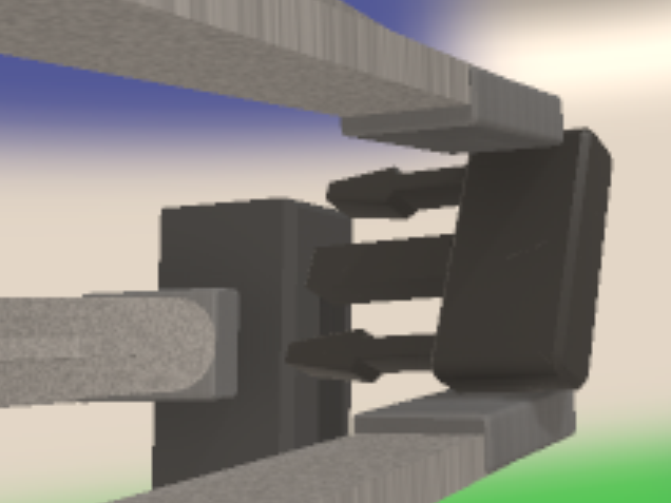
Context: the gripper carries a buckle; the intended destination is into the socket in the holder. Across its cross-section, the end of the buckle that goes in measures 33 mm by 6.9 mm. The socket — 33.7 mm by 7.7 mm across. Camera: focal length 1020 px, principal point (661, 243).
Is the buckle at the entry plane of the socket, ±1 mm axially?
no
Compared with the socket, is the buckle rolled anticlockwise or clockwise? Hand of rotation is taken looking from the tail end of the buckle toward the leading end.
clockwise
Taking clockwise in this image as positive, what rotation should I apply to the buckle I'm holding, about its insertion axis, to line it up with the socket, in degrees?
-19°
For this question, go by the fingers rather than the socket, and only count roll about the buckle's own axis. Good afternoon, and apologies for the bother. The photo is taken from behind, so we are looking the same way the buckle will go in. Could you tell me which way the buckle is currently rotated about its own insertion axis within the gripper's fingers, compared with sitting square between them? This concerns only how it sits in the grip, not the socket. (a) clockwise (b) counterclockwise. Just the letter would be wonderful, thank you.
a
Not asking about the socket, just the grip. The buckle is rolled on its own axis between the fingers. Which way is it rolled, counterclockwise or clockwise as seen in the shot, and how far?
Clockwise, 25°
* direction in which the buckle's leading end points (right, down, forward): [-0.94, 0.08, 0.34]
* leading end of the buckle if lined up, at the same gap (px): (418, 347)
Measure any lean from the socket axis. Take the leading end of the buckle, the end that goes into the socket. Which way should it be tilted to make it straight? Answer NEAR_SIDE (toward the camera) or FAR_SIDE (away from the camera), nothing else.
NEAR_SIDE
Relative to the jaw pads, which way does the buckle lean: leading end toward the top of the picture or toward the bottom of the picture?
down
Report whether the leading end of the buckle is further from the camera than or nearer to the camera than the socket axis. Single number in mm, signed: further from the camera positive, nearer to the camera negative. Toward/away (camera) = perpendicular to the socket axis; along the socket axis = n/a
-26.8
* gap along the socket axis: 17.6 mm
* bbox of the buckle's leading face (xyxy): [284, 180, 356, 377]
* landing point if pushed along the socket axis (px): (225, 283)
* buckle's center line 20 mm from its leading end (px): (435, 266)
